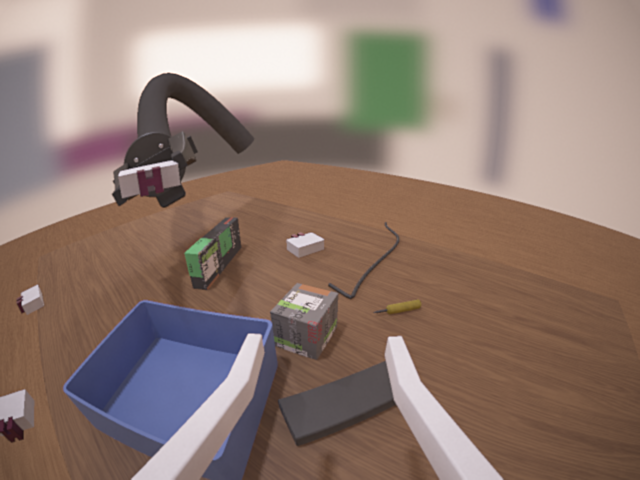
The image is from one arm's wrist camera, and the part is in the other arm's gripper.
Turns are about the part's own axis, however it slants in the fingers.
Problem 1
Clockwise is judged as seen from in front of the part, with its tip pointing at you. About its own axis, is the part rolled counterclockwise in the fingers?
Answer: no

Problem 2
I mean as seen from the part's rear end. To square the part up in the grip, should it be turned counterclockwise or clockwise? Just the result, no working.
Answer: clockwise
